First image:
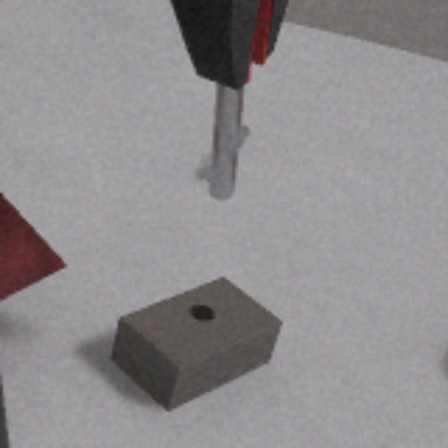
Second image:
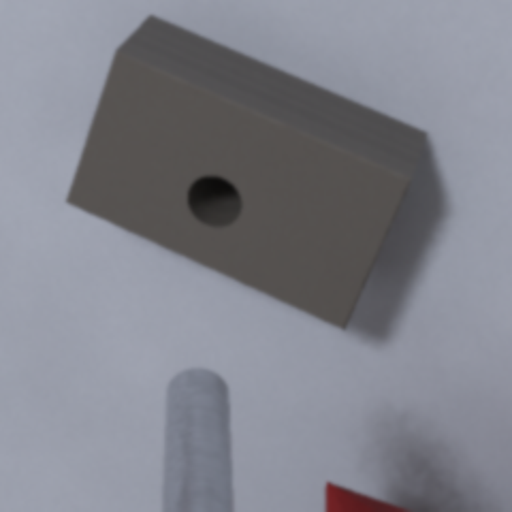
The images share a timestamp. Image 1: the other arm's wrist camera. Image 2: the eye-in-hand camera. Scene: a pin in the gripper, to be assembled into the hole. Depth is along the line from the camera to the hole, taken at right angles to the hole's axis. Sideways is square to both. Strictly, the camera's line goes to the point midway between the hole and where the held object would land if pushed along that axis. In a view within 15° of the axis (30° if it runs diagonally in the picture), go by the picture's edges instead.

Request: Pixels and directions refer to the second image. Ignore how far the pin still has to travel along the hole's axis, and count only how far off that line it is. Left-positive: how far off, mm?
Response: -9 mm
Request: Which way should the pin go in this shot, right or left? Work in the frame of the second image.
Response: It should go left.
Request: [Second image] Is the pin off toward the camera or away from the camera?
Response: toward the camera
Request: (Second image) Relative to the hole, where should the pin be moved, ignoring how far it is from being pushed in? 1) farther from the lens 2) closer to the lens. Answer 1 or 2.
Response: 1
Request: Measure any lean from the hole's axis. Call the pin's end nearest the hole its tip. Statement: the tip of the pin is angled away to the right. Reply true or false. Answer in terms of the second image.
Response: false
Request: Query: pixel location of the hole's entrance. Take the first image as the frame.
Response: (201, 312)
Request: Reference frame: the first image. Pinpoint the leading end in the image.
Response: (221, 193)
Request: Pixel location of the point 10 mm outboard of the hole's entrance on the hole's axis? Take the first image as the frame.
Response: (209, 284)
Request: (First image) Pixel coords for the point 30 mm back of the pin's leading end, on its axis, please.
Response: (229, 100)
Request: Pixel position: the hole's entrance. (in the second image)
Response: (214, 201)
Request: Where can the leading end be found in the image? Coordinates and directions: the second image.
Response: (197, 390)
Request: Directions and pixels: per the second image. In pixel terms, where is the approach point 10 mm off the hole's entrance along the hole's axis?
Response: (194, 234)
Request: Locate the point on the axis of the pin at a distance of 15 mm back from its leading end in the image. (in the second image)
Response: (197, 481)
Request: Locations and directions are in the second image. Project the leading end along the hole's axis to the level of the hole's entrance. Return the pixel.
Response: (288, 207)
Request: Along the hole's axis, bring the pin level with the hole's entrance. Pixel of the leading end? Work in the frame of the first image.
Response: (187, 330)
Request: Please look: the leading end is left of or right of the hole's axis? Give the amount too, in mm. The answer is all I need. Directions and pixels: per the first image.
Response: Left, 3 mm
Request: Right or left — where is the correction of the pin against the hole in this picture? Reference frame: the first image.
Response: Right
